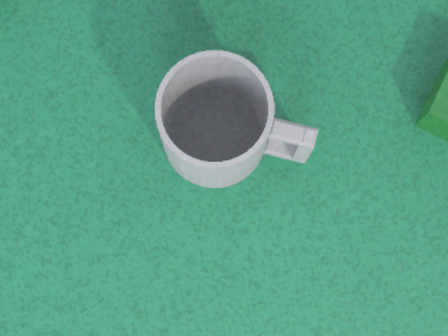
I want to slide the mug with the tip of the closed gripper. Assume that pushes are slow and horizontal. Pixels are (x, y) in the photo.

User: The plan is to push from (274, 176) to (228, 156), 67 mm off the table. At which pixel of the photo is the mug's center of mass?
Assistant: (224, 127)

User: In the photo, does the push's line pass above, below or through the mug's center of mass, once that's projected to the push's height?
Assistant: Below it

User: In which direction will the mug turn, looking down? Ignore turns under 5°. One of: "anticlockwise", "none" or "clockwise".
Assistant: clockwise
